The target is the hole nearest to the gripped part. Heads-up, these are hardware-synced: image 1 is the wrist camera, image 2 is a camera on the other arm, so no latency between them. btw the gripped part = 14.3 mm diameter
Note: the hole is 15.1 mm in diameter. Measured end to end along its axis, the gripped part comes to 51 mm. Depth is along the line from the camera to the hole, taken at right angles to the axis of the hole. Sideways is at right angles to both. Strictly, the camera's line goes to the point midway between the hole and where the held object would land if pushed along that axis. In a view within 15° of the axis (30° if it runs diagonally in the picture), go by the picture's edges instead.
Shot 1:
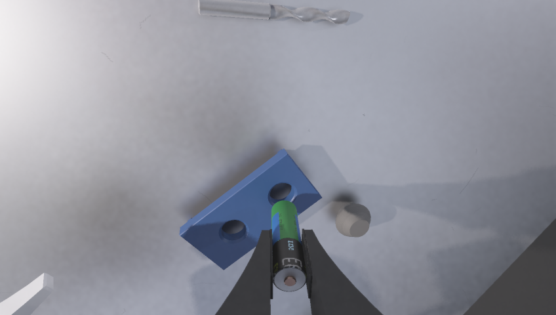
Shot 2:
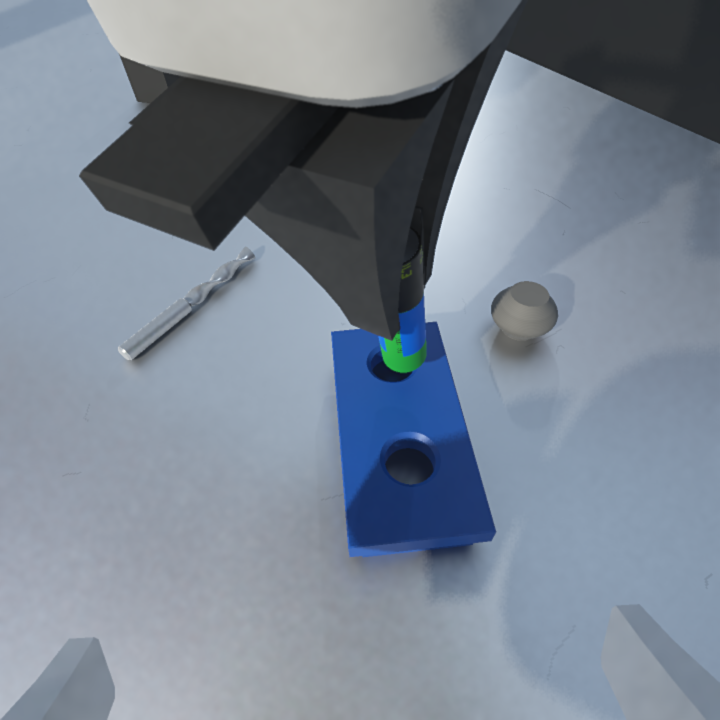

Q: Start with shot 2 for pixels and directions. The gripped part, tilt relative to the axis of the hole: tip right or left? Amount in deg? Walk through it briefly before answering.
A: Tip at (404, 353)
20 mm back along its center line: (400, 318)
If it were straight, that would be at (407, 309)
The difference has a component of 6.7 px left
At about 3.47 px/mm, that's 6.7 / 3.47 = 1.9 mm
Its tail end leans asin(1.9 / 20) = 5° that way, so its tip points right
Final answer: 5 deg right

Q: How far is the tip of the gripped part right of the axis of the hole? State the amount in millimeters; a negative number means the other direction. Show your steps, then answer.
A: Tip at (404, 353), hole at (392, 362)
Gap along the axis ≈ 8.5 mm
Pushed straight in, it lands at (403, 369)
Its miss has a component of 11.3 px right
Scale that way ≈ 2.94 px/mm
Offset = 11.3 / 2.94 = 3.8 mm
Final answer: 3.8

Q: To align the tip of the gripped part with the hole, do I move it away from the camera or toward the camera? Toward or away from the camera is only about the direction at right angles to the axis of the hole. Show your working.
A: Shot 2: tip at (404, 353), hole at (392, 362)
Shot 1: tip at (283, 210), hole at (282, 195)
Let g be the gap along the axis, d the offset away from shot 2's camera, and s the offset to the right in shot 2
s ≈ 3.9 mm
In shot 2 it looks 2.8 mm out along the axis: 0.63 g + 0.78 d - 0.01 s = 2.8
In shot 1 it looks -3.0 mm across the axis (right is positive): 1.0 d + 0.07 s = -3.0
Solving: g = 8.6 mm, d = -3.3 mm
Final answer: away

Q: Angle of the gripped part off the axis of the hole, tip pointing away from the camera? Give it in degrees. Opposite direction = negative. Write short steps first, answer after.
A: If it were straight, the gripped part would be seen about 40° from end-on
It's seen about 31° from end-on
Its tail end leans 40 - 31 = 9° toward the camera, so its tip points away from the camera
Final answer: 9
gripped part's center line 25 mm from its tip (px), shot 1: (286, 239)
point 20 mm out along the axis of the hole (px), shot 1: (291, 215)
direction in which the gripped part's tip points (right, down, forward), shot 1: [-0.03, -0.40, 0.92]
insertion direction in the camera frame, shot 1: [-0.22, -0.40, 0.89]
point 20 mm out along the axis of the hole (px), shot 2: (393, 321)
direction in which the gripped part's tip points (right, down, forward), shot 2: [0.14, 0.50, 0.86]
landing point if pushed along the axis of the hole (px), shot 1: (280, 202)

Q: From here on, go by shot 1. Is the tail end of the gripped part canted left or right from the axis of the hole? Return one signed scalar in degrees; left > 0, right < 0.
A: 10

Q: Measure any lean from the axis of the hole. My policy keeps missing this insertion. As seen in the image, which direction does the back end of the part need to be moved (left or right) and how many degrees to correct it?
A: Right, 10 degrees
